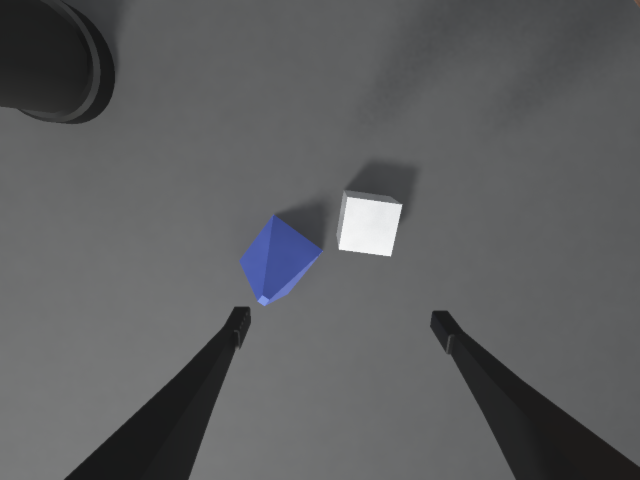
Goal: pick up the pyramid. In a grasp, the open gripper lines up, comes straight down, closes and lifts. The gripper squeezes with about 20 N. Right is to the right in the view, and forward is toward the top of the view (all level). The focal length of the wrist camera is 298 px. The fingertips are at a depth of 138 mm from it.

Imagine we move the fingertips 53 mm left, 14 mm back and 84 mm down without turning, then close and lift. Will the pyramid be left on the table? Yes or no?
Yes

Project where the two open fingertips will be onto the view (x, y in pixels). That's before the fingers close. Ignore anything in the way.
[207, 271] and [318, 274]
